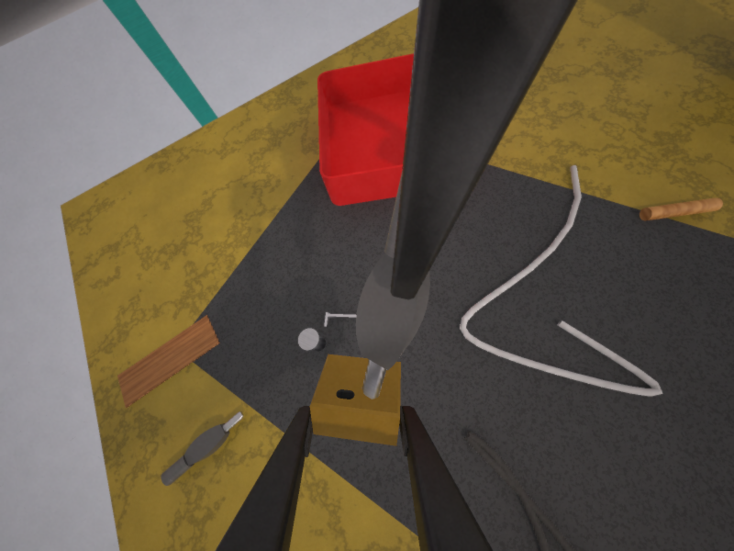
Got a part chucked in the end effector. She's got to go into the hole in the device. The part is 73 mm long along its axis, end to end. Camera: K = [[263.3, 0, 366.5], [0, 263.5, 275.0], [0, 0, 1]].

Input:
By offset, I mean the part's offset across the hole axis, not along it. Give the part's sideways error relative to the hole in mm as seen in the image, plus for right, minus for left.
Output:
+8.9 mm

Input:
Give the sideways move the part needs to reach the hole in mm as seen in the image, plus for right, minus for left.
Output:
-8.9 mm

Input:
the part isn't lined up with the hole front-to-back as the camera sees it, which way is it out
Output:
forward, toward the camera

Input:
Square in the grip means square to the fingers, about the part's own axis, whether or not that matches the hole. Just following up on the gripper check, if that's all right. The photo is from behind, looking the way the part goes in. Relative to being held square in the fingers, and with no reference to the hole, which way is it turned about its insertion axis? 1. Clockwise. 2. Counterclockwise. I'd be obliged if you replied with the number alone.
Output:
1

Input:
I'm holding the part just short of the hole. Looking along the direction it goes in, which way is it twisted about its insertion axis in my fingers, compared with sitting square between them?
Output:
Clockwise

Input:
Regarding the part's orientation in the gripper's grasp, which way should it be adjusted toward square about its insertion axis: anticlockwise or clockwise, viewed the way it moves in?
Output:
Anticlockwise

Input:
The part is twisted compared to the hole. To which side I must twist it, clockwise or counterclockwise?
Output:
Counterclockwise

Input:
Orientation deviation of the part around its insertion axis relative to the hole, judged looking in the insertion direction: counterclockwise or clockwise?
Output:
clockwise

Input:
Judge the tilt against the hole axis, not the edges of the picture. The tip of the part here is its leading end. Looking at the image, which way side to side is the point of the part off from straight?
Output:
Left
